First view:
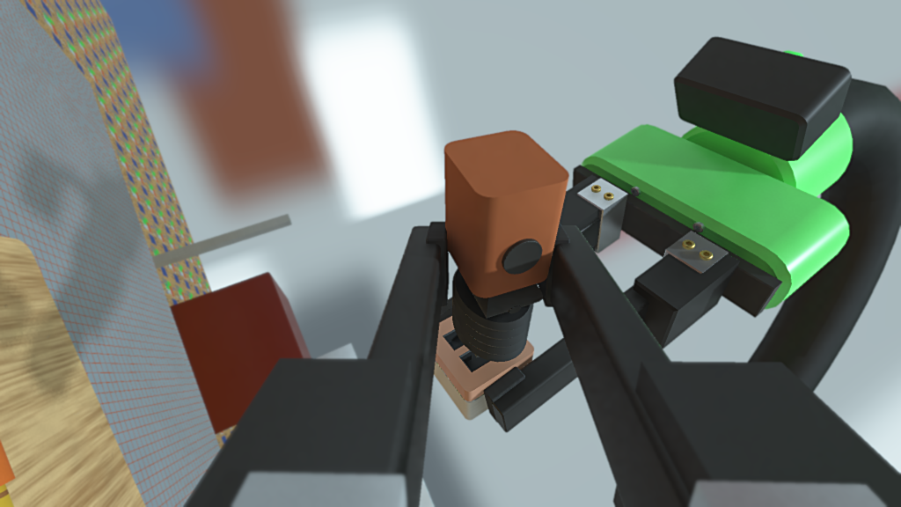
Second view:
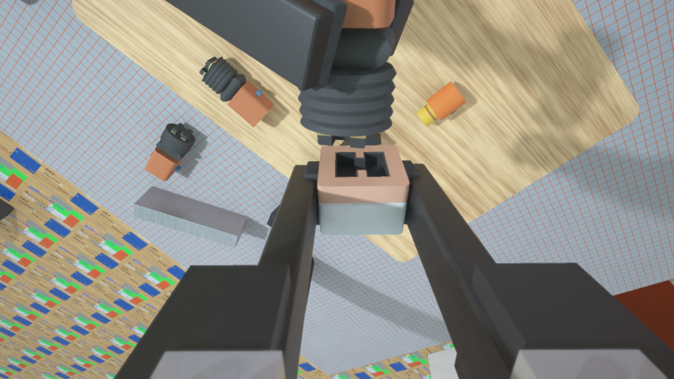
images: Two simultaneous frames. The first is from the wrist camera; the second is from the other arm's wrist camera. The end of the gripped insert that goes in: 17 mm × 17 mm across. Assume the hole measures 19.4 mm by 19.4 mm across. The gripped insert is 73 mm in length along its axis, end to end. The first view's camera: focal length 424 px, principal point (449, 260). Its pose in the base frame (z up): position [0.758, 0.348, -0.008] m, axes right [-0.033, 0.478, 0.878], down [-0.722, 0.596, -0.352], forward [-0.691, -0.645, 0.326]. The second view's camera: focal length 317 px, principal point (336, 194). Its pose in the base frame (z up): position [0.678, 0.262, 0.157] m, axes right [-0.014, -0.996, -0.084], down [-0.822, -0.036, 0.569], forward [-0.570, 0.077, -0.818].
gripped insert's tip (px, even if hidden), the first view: (488, 333)
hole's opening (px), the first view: (477, 341)
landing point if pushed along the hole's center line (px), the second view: (345, 164)
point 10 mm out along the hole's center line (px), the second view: (361, 140)
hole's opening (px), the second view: (360, 163)
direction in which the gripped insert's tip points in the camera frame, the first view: [0.01, 0.73, 0.69]
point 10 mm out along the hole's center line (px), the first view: (477, 325)
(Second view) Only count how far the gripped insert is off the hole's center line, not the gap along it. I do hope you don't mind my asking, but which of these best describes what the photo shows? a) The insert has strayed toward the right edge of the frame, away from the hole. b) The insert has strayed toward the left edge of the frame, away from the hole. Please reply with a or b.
b
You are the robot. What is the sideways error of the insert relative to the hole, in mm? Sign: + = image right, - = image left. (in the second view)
-6.1 mm
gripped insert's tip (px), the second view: (345, 136)
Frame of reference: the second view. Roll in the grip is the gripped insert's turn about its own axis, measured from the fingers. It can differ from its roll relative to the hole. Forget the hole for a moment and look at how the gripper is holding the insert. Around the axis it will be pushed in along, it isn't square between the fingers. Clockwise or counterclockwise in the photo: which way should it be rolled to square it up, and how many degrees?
clockwise, 23 degrees
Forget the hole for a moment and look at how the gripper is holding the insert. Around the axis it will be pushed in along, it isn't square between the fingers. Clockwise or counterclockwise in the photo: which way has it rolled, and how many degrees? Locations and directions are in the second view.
counterclockwise, 23 degrees
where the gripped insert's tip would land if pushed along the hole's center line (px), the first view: (487, 351)
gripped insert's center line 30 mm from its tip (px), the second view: (345, 51)
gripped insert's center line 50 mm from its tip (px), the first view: (497, 229)
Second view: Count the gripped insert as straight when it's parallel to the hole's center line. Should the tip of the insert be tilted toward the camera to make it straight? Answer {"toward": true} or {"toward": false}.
{"toward": true}
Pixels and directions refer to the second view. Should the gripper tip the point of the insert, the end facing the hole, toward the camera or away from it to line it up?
Toward the camera
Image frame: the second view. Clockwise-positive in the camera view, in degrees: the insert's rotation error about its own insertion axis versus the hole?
12°
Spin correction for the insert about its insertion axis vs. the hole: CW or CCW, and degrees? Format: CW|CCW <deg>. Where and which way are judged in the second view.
CCW 12
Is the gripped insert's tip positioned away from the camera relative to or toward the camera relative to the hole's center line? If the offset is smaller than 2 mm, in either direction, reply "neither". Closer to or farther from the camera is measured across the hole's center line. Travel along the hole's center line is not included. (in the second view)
neither
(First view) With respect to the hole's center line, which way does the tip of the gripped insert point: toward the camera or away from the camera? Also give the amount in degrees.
toward, 1°
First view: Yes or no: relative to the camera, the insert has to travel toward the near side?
No
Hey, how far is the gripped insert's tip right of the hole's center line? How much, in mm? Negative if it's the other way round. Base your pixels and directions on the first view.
+3.9
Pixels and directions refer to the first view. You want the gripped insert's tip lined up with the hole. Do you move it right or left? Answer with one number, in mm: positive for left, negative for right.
+3.9
